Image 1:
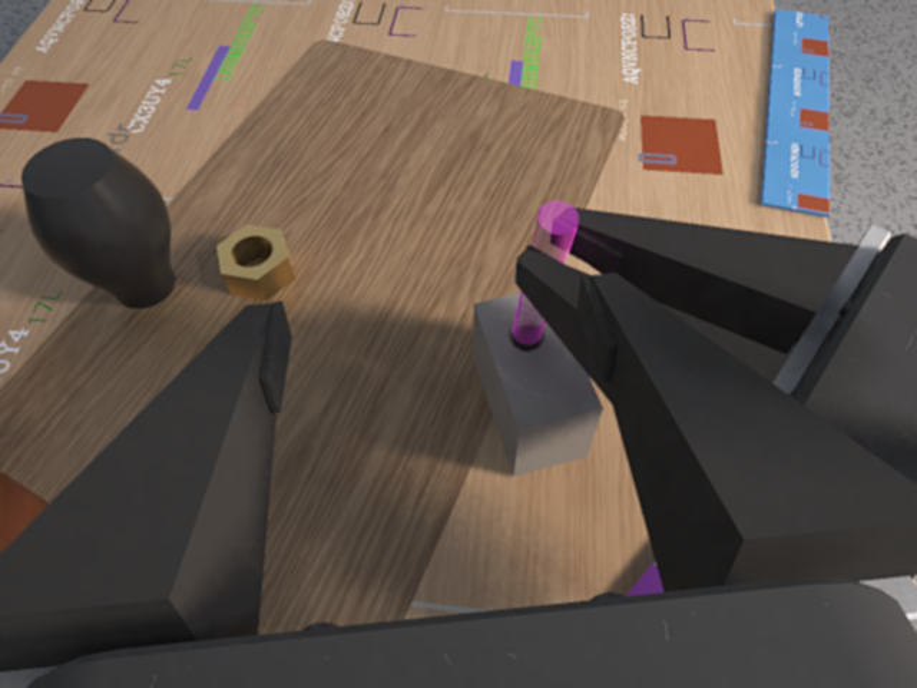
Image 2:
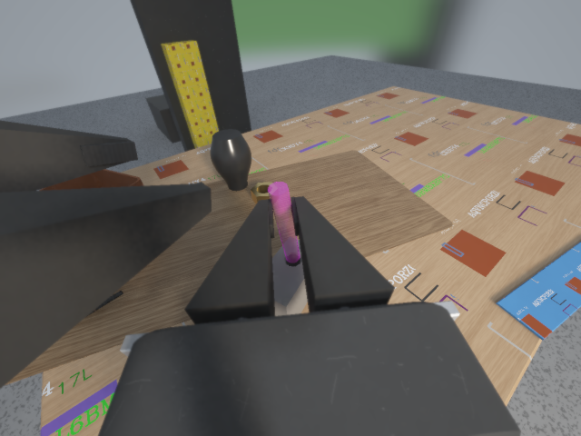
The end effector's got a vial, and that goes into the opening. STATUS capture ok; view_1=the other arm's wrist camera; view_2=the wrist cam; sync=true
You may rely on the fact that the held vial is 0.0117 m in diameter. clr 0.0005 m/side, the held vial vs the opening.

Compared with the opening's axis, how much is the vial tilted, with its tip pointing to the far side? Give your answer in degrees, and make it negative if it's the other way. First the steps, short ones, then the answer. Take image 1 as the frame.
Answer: If it were straight, the vial would be seen about 34° from end-on
It's seen about 26° from end-on
Its tail end leans 34 - 26 = 8° to the near side, so its tip points to the far side
=> 8

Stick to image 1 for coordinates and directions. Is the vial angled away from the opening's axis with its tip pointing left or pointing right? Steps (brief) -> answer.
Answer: Tip at (527, 332)
50 mm back along its center line: (545, 264)
If it were straight, that would be at (536, 245)
The difference has a component of 10.7 px right
At about 3.12 px/mm, that's 10.7 / 3.12 = 3.4 mm
Its tail end leans asin(3.4 / 50) = 4° that way, so its tip points left
=> Left

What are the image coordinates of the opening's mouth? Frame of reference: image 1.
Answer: (526, 336)

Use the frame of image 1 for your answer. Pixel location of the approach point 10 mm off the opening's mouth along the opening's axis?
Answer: (528, 321)

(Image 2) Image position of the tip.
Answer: (293, 257)

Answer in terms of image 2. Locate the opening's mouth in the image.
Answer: (293, 259)

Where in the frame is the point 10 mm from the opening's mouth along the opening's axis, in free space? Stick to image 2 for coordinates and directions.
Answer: (292, 251)

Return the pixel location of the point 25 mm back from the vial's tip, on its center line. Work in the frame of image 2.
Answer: (289, 239)

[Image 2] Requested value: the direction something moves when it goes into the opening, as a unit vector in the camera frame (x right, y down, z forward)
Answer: [0.04, 0.74, 0.67]

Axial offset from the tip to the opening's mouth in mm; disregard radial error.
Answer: 2.7 mm

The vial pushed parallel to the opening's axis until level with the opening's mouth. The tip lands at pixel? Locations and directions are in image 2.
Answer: (293, 259)

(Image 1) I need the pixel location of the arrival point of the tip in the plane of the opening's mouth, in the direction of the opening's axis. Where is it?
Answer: (526, 335)
